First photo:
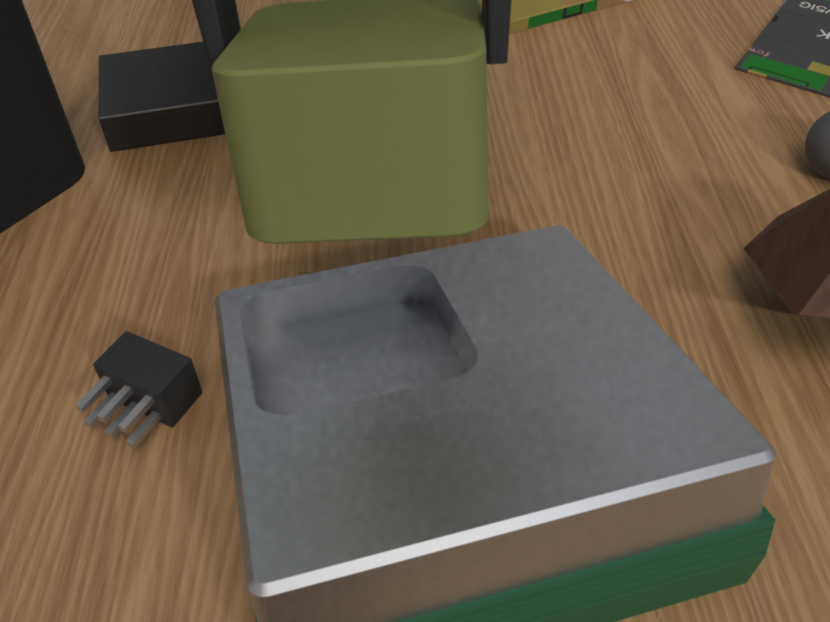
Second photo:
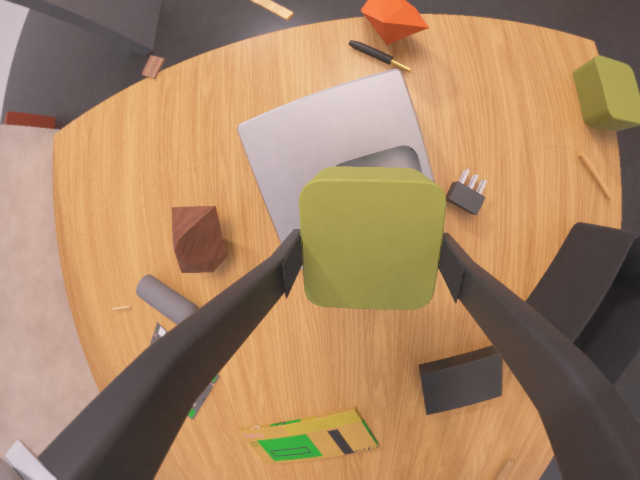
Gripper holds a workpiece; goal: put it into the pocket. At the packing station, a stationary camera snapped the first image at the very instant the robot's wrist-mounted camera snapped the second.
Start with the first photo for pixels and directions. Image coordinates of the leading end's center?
[373, 187]
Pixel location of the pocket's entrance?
[352, 330]
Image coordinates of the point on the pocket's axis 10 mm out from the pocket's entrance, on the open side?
[348, 301]
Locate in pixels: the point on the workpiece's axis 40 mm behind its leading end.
[356, 29]
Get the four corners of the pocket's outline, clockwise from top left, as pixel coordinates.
[237, 297], [425, 260], [489, 370], [257, 423]
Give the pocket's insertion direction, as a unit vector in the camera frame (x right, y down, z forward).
[0.07, 0.83, 0.56]
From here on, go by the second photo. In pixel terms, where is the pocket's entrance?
[383, 197]
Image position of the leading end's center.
[369, 220]
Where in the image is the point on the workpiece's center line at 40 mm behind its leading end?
[371, 250]
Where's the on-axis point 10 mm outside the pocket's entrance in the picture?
[384, 200]
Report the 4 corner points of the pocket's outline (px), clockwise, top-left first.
[326, 167], [414, 141], [435, 226], [353, 248]
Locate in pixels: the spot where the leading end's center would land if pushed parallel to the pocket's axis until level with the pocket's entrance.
[368, 201]
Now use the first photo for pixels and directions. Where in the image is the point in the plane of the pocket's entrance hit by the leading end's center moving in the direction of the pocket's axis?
[388, 323]
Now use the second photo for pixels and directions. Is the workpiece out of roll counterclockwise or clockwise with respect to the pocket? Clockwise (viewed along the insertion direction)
Clockwise
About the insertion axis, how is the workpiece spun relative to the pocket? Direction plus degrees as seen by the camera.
CW 17.4°
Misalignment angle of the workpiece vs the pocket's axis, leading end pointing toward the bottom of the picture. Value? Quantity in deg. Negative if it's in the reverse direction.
0.0
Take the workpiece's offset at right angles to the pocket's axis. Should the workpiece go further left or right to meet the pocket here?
right
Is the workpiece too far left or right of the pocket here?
left
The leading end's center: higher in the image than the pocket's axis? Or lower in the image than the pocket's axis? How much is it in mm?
Lower, 3.6 mm
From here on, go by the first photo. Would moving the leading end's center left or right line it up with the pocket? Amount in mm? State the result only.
Left, 10.5 mm
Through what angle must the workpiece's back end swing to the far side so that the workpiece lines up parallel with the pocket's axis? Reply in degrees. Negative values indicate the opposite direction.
0.0
